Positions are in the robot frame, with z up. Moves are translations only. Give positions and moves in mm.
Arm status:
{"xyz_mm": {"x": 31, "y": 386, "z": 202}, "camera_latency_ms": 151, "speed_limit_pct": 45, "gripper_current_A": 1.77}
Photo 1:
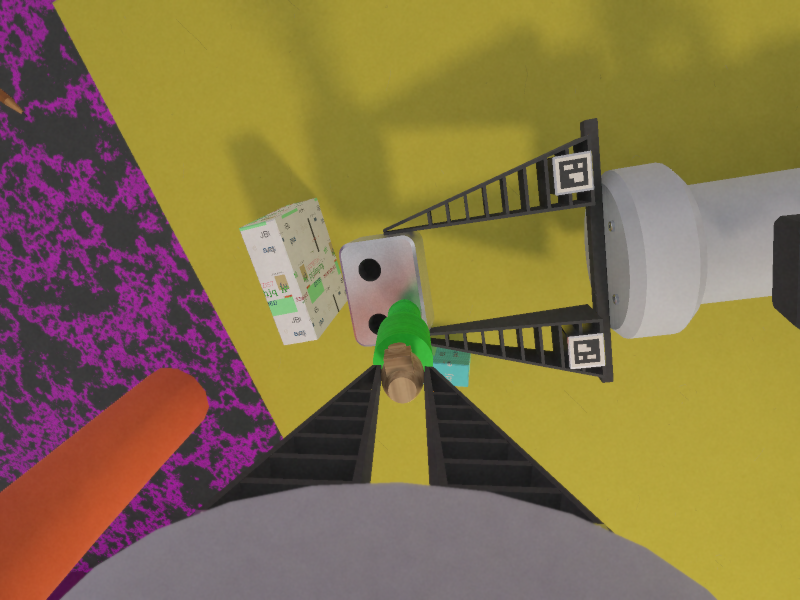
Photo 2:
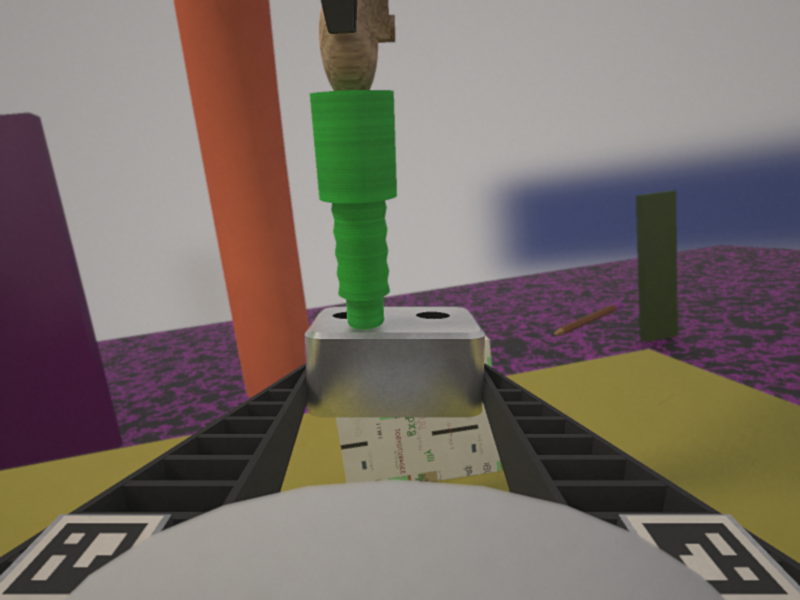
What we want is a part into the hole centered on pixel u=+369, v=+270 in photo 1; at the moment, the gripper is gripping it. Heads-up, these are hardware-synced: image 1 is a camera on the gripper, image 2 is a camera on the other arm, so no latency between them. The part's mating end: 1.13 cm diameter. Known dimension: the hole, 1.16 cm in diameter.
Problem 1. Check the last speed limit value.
45%
